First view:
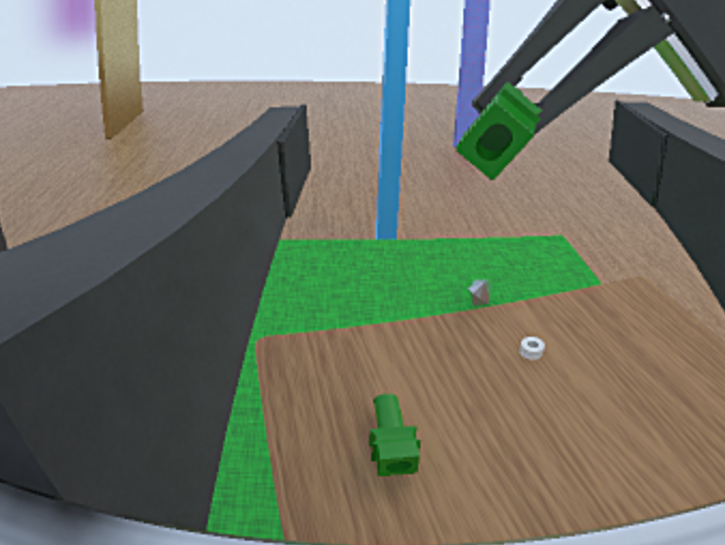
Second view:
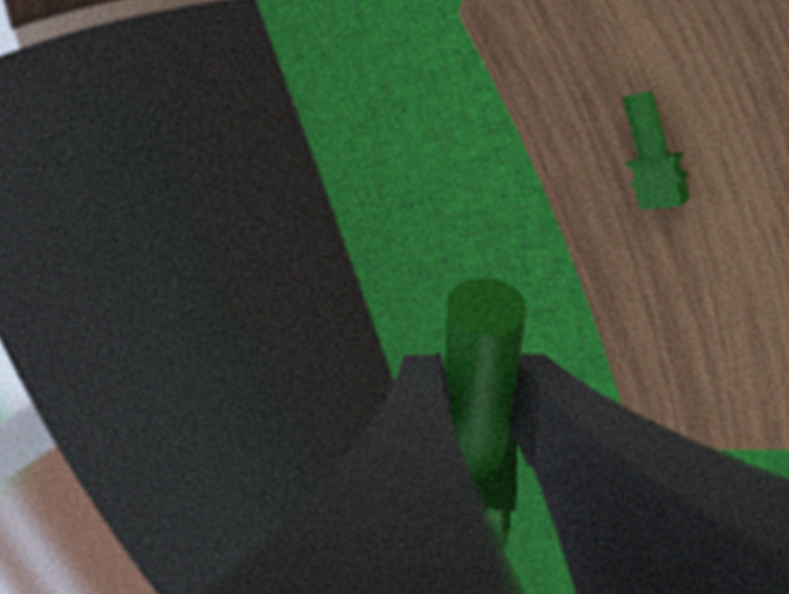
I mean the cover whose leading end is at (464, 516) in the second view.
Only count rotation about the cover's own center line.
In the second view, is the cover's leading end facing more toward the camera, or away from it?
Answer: away
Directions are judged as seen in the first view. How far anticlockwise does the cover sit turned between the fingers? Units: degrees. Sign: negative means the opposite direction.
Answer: 9
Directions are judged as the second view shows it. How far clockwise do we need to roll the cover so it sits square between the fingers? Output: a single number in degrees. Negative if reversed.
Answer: -9
